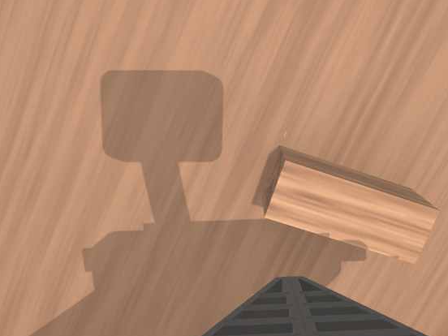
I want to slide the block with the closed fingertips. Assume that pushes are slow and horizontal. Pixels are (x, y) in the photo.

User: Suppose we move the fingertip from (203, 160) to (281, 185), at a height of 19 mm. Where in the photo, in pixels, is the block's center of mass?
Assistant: (343, 201)

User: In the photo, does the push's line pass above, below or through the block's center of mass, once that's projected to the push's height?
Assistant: Through it

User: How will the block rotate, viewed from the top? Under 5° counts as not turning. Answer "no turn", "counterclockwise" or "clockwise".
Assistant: no turn
